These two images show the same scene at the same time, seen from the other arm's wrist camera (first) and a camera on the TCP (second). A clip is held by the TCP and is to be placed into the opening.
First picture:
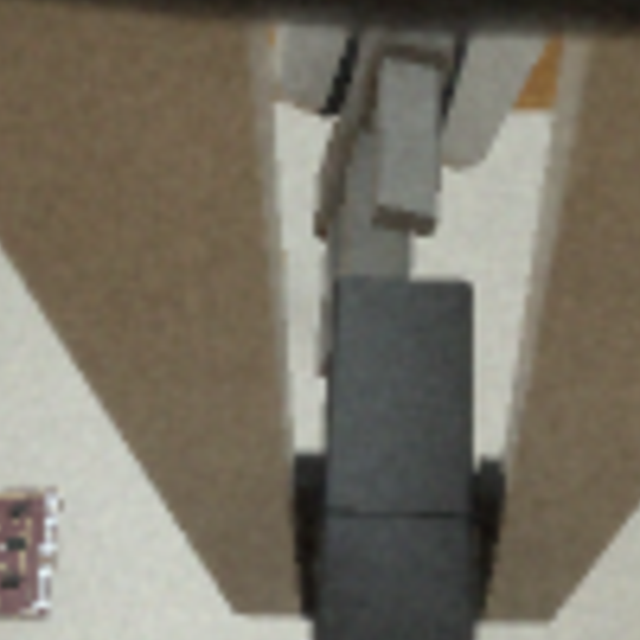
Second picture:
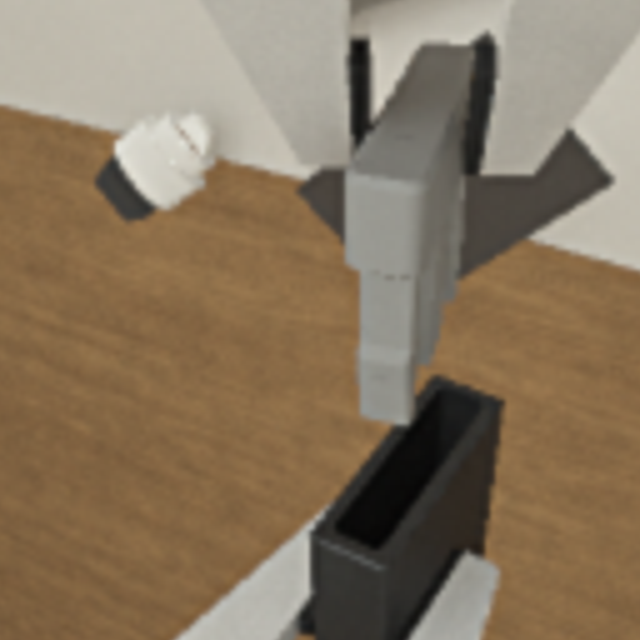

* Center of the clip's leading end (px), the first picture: (373, 302)
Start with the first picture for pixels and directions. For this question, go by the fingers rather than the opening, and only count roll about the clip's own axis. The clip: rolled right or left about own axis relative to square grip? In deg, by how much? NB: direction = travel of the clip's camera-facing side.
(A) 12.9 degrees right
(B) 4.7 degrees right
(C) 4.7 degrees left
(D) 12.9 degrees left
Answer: D
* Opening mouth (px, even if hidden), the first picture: (398, 405)
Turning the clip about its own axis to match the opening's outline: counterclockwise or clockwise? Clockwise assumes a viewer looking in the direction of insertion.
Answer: Clockwise
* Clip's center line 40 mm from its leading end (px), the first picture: (382, 97)
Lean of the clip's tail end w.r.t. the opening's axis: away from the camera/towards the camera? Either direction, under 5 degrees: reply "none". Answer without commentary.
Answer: none
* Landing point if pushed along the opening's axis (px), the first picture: (368, 427)
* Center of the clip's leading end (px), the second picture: (411, 349)
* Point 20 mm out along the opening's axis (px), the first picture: (401, 277)
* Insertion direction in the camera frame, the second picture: [-0.02, 0.76, 0.64]
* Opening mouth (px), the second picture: (412, 462)
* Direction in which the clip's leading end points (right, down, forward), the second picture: [-0.02, 0.76, 0.64]
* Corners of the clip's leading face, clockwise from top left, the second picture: (413, 282), (457, 290), (408, 426), (358, 416)
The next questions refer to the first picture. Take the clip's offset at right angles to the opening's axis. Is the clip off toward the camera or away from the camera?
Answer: away from the camera
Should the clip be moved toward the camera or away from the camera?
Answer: toward the camera
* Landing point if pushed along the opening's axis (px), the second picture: (406, 439)
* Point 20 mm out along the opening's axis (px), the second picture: (417, 370)
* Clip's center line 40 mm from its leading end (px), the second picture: (422, 117)
